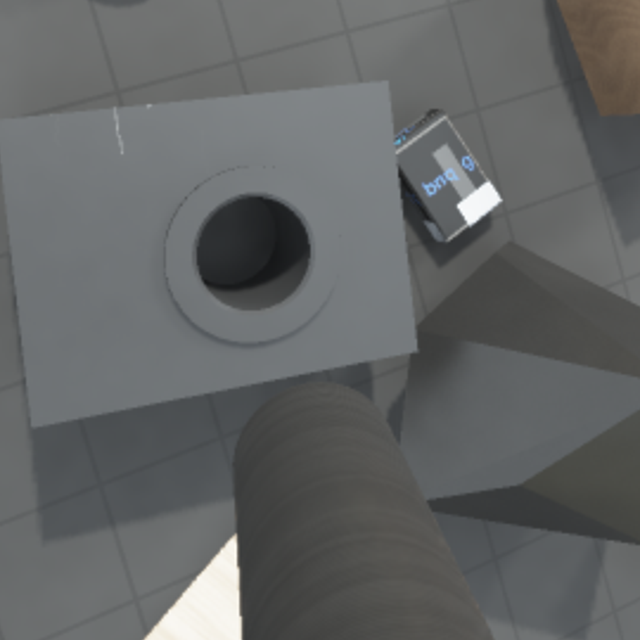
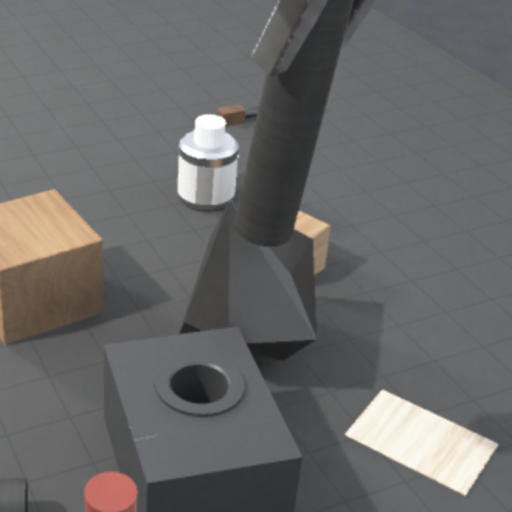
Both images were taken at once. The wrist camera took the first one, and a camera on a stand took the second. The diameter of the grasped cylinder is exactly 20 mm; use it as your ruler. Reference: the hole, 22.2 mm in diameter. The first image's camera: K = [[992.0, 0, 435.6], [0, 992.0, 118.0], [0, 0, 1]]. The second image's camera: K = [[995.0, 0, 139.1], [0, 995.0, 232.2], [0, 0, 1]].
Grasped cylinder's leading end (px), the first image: (315, 462)
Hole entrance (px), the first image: (255, 254)
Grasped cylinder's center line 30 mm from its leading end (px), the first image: (347, 585)
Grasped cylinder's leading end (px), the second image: (263, 227)
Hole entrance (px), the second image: (199, 382)
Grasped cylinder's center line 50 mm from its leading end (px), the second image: (292, 102)
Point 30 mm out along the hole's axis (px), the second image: (203, 320)
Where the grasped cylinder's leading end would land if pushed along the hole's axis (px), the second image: (247, 387)
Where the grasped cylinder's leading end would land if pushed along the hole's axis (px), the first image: (231, 346)

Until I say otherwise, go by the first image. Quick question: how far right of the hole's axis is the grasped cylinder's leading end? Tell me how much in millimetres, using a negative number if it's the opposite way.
-4

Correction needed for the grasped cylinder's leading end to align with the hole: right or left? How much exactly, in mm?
Right, 4 mm

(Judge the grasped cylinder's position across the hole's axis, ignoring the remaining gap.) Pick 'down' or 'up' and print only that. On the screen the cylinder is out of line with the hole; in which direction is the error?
down

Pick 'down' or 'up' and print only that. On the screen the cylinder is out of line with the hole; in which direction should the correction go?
up

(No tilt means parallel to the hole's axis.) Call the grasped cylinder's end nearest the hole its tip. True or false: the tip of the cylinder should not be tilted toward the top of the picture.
True

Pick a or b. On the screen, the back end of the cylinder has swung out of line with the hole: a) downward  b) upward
a

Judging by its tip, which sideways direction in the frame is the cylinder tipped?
Right

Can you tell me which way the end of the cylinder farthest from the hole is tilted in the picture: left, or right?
Left

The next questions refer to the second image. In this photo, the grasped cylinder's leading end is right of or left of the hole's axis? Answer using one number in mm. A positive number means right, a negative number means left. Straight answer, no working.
18

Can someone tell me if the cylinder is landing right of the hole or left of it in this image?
It's landing right of it.
